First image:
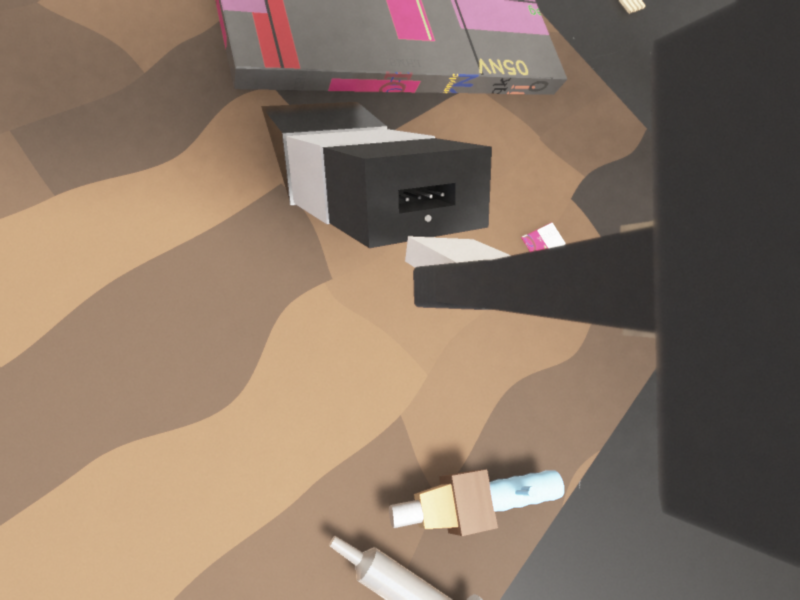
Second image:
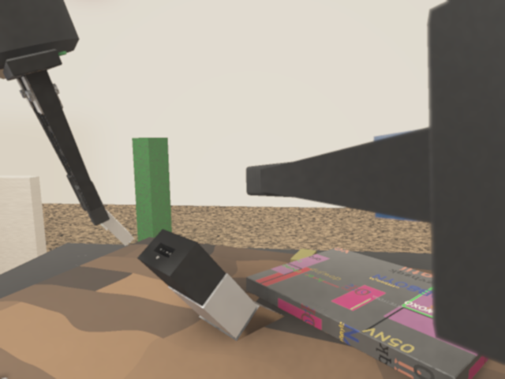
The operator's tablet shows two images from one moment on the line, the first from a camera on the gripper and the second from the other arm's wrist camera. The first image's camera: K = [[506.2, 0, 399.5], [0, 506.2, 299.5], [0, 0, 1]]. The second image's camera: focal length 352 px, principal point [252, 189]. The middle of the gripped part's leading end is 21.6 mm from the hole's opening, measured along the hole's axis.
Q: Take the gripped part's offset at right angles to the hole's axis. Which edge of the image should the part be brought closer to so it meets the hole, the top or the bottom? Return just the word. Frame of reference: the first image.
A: top
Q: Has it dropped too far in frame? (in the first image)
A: Yes
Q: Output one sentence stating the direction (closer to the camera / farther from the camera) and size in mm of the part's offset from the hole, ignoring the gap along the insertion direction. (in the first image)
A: The part is 3.7 mm closer to the camera.
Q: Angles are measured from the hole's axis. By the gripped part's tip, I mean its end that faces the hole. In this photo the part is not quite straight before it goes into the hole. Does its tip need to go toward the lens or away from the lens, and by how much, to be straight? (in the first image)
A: Toward the lens, 5.4°
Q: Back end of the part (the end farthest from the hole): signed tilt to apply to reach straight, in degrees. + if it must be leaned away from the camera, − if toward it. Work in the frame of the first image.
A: 5.4°
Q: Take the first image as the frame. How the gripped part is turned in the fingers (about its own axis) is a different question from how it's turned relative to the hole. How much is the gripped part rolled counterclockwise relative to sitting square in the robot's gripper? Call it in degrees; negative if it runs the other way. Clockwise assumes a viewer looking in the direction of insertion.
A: -0.1
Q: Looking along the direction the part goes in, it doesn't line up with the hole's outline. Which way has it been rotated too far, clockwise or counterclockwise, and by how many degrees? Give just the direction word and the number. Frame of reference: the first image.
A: clockwise 10.1
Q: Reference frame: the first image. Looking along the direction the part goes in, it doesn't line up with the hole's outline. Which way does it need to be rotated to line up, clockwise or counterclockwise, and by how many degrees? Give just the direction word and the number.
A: counterclockwise 10.1
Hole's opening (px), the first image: [427, 197]
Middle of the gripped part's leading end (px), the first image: [439, 249]
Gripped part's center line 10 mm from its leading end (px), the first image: [456, 258]
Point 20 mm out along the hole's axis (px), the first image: [464, 210]
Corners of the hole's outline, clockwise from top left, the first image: [398, 190], [455, 182], [455, 205], [398, 213]
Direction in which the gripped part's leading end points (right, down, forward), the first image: [-0.38, -0.32, 0.87]
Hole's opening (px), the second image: [164, 250]
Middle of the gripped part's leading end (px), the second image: [126, 238]
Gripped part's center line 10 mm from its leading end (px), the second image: [115, 227]
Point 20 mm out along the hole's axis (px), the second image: [144, 231]
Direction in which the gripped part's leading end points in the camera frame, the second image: [0.51, 0.73, 0.46]
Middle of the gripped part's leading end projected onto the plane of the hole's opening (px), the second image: [148, 258]
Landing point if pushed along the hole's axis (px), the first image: [402, 231]
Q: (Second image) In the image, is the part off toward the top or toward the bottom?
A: Bottom
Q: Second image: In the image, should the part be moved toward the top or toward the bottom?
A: Top
